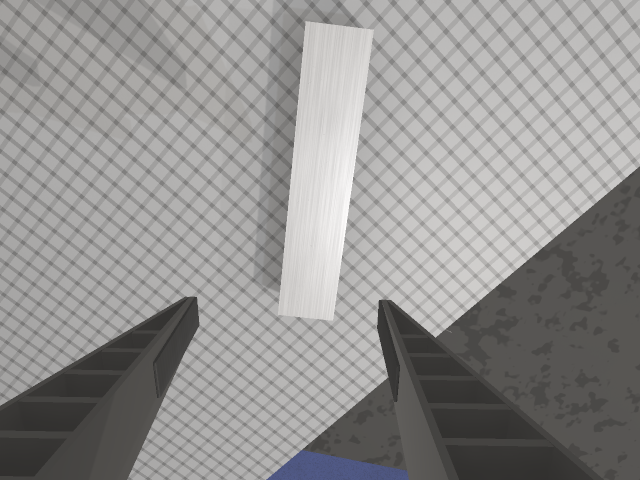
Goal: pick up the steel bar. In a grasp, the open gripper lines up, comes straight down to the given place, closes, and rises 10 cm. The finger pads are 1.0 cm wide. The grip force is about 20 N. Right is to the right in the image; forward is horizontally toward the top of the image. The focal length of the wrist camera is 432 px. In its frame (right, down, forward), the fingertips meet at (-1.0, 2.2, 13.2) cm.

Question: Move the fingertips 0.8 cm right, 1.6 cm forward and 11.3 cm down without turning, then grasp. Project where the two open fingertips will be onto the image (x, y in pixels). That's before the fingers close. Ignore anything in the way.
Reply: (268, 186) and (369, 187)

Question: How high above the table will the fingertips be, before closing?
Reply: 1.9 cm

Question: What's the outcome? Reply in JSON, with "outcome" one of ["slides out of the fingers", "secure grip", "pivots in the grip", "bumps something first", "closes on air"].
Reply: {"outcome": "secure grip"}
